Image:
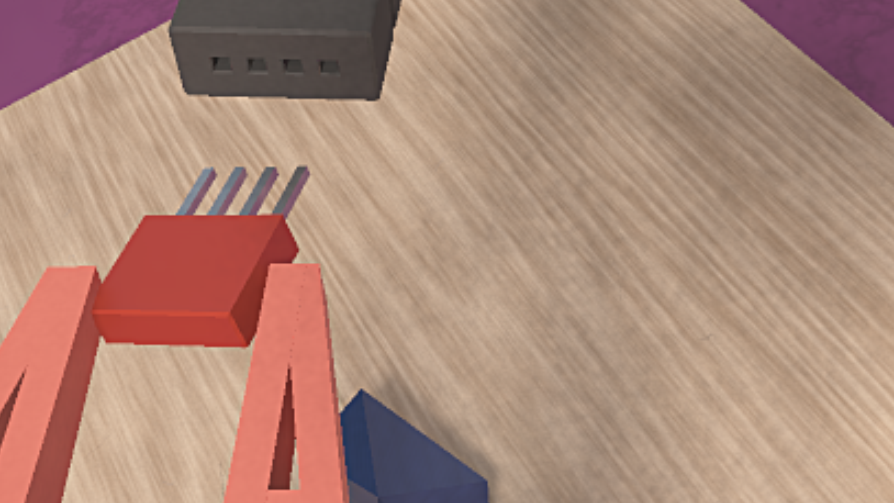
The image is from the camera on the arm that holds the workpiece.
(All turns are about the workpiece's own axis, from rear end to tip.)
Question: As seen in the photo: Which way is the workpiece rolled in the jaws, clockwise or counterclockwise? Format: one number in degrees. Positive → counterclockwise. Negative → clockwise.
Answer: 13
